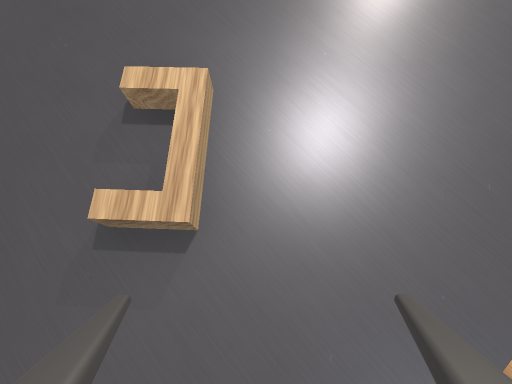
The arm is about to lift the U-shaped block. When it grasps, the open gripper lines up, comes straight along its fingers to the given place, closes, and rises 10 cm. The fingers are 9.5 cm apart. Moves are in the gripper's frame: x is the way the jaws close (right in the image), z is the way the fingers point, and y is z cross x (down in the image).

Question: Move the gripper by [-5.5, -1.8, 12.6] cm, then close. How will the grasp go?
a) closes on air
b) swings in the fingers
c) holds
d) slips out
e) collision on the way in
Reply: c
